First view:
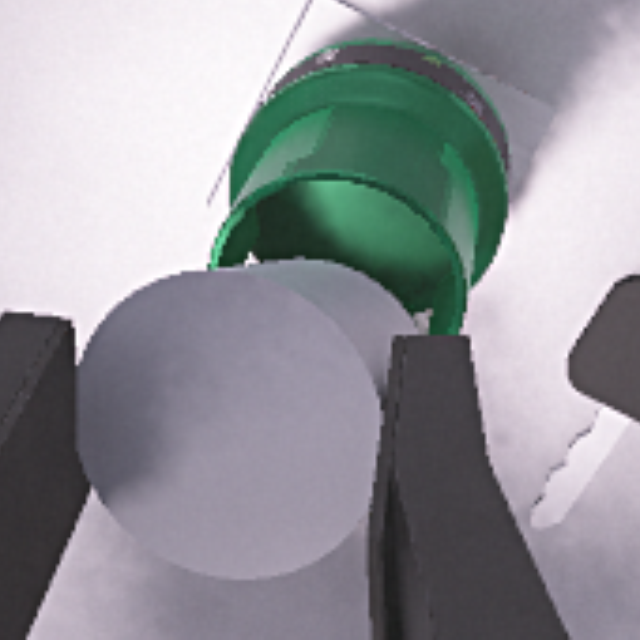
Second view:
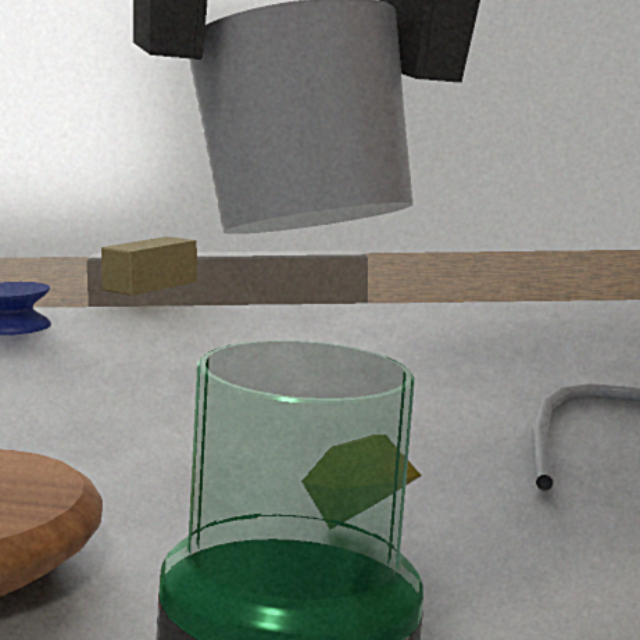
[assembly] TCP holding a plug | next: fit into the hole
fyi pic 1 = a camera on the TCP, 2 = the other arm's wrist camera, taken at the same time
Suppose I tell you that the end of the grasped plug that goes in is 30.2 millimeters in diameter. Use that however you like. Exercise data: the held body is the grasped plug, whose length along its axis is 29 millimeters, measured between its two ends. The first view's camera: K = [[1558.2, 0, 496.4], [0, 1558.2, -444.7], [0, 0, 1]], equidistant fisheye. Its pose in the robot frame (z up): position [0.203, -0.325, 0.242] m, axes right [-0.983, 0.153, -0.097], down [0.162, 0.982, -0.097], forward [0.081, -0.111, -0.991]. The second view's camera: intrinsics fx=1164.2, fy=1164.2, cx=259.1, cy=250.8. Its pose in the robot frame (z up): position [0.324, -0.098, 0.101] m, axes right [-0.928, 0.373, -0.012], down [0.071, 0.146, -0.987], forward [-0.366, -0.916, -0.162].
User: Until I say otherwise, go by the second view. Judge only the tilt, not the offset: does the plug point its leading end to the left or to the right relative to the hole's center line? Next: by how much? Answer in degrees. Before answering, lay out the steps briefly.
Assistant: Leading end at x=317, y=219
20 mm back along its center line: x=298, y=87
If it were straight, that would be at x=326, y=84
The difference has a component of 28.2 px to the left
At about 6.75 px/mm, that's 28.2 / 6.75 = 4.2 mm
Its back end leans asin(4.2 / 20) = 12° that way, so its leading end points to the right
=> 12° right
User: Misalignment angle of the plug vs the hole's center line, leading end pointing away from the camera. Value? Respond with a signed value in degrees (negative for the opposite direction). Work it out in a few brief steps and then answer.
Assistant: If it were straight, the plug would be seen about 81° from end-on
It's seen about 94° from end-on
Its back end leans 94 - 81 = 13° further from the camera, so its leading end points nearer to the camera
=> -13
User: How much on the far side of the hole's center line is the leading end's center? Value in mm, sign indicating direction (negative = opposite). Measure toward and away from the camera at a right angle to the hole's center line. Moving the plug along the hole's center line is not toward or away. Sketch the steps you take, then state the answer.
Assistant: The second view: leading end at x=317, y=219, hole at x=305, y=367
The first view: leading end at x=308, y=378, hole at x=335, y=291
Let g be the gap along the axis, d the offset away from the second view's camera, and s the offset to the right in the second view
s ≈ 0.3 mm
In the second view it looks 22.1 mm out along the axis: 0.96 g + 0.27 d = 22.1
In the first view it looks 10.9 mm out along the axis: 0.42 g - 0.91 d - 0.03 s = 10.9
Solving: g = 23.4 mm, d = -1.2 mm
=> -1.2
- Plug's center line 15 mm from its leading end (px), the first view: x=267, y=402
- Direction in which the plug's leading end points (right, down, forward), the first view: [0.17, 0.33, 0.93]
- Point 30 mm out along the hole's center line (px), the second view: x=318, y=173
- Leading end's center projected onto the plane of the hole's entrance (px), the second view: x=307, y=369
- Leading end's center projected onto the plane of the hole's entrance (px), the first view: x=335, y=300
